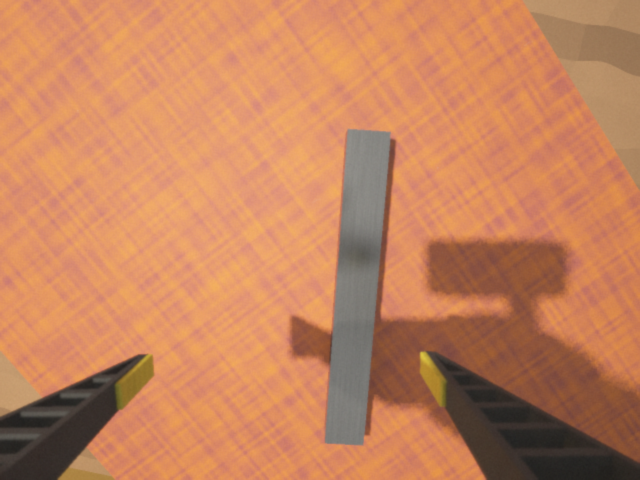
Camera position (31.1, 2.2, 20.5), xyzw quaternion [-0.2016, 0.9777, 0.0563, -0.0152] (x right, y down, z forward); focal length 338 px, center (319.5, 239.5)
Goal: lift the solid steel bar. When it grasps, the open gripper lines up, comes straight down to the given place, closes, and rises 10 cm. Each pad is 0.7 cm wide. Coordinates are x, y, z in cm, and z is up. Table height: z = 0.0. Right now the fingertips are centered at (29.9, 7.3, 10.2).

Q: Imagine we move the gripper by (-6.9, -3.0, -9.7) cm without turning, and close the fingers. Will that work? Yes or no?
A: No
